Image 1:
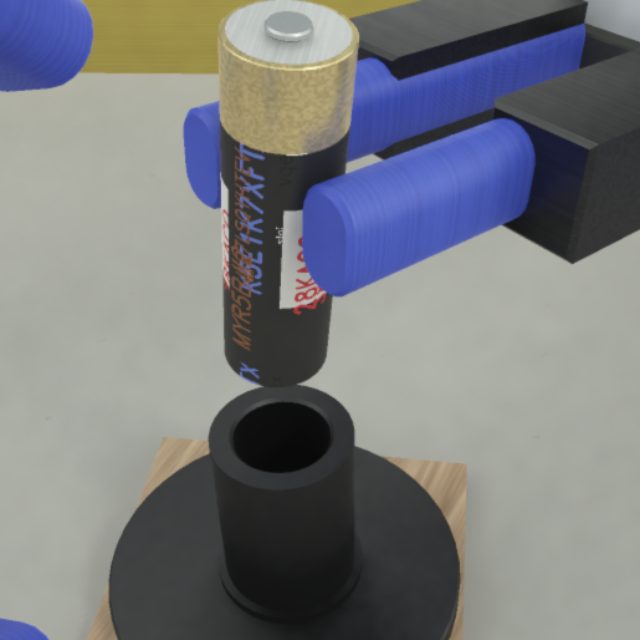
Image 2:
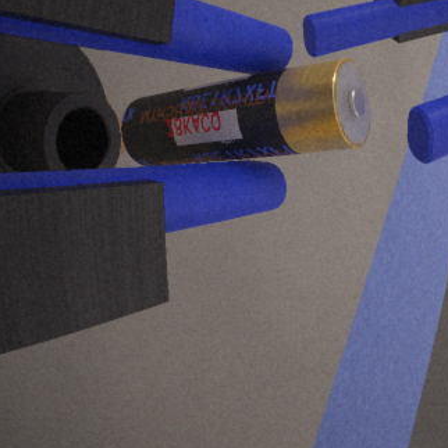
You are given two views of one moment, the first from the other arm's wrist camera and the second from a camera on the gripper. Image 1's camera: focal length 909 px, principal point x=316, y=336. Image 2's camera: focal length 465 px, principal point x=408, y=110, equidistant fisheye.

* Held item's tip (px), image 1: x=275, y=349
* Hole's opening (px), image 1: x=281, y=433
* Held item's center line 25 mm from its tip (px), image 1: x=279, y=257
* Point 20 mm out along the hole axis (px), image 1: x=276, y=368
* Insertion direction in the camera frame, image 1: [0.03, 0.77, 0.64]
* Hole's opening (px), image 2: x=84, y=141
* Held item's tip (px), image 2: x=146, y=132
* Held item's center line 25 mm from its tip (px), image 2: x=205, y=123
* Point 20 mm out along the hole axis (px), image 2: x=117, y=146
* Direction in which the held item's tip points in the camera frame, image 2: [-0.95, 0.12, 0.28]
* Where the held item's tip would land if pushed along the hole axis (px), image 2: x=92, y=126
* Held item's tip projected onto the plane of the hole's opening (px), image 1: x=283, y=452
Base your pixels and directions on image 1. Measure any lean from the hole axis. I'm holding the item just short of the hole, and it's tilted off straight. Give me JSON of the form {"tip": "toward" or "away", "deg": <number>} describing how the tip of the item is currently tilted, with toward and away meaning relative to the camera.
{"tip": "away", "deg": 7}
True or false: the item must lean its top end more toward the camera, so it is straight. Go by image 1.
False
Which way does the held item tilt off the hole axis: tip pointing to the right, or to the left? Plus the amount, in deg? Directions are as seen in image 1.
4° left
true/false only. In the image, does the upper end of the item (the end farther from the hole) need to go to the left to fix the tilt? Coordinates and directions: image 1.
true
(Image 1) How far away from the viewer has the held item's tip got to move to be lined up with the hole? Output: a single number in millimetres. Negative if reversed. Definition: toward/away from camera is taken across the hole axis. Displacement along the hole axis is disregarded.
+6.1
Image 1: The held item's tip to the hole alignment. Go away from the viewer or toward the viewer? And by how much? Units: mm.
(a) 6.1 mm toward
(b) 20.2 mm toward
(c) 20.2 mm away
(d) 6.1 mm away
d
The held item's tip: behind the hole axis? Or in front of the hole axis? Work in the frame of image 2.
Behind
